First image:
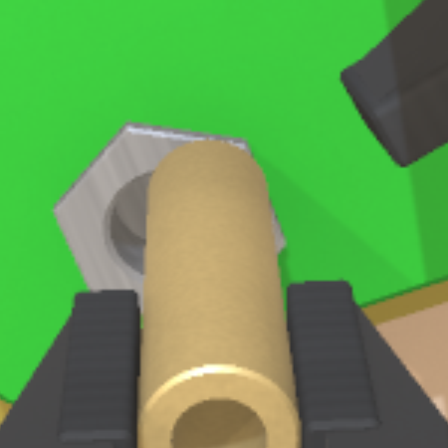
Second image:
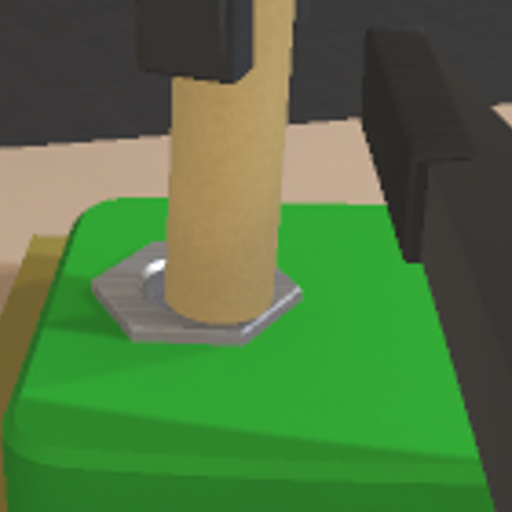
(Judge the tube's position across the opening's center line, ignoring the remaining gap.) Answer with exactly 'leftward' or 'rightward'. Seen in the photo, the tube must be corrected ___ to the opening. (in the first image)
leftward

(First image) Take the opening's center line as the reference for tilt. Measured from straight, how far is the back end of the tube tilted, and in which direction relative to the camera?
2.7°, toward the camera

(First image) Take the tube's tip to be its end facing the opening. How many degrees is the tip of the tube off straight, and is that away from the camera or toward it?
2.7°, away from the camera

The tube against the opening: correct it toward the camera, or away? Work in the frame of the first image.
away

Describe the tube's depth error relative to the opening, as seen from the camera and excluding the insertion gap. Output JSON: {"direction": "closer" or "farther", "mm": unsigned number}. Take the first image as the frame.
{"direction": "closer", "mm": 5.1}

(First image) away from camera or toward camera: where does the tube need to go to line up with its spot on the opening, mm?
away from camera, 5.1 mm
